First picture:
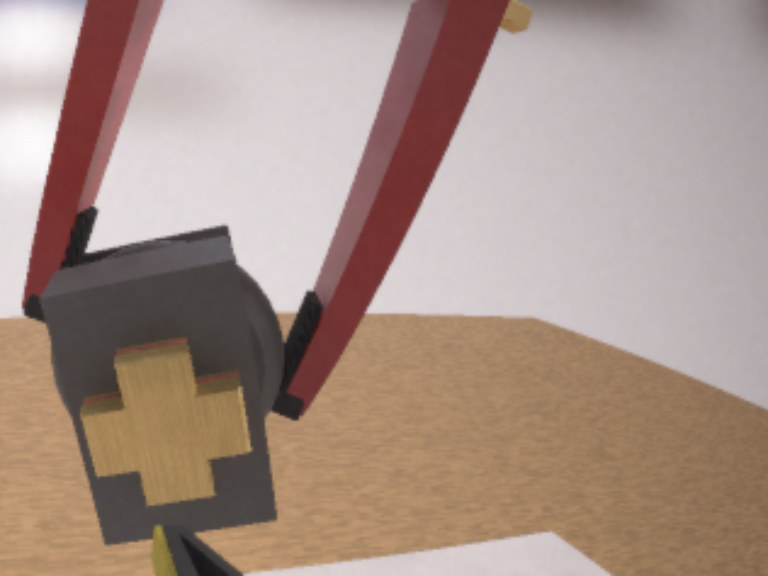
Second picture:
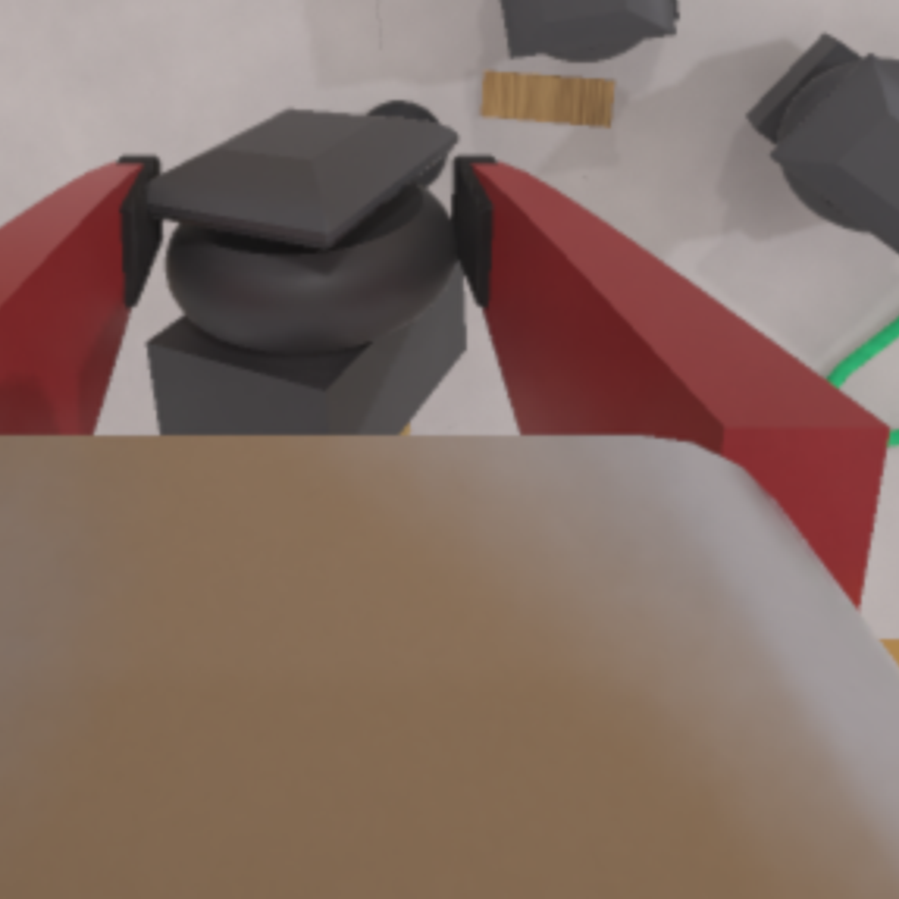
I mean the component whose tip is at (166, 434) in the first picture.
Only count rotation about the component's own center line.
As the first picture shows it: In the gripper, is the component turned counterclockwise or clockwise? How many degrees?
counterclockwise, 32°
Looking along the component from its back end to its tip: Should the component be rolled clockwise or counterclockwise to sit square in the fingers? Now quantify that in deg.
counterclockwise, 32°
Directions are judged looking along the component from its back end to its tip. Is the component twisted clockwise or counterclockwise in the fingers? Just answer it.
clockwise
